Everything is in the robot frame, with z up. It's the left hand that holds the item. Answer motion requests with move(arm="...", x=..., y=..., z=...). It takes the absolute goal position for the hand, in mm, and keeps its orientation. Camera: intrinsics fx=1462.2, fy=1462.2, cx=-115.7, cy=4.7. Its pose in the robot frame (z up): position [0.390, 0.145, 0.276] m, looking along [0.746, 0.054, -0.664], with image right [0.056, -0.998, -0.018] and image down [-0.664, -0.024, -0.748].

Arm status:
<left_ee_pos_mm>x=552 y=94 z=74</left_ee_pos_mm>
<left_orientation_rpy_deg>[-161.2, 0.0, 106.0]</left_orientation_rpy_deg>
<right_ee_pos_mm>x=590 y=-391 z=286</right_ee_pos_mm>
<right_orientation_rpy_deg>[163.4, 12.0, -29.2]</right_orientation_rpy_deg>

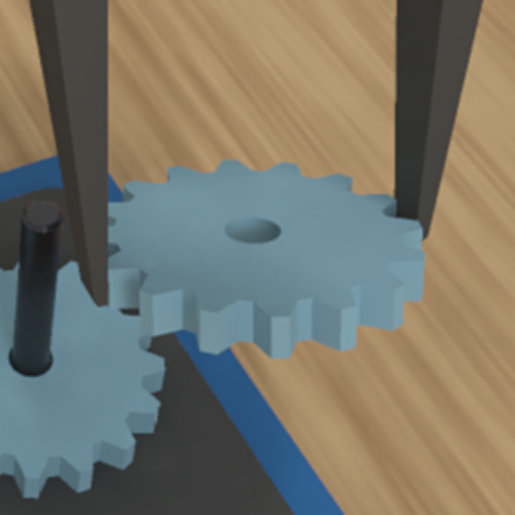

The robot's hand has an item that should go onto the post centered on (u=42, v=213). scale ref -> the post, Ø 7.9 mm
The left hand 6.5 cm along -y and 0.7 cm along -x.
move(arm="left", x=545, y=29, z=74)
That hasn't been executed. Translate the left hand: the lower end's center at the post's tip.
move(arm="left", x=572, y=129, z=63)
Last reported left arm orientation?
[-161.2, 0.0, 106.0]
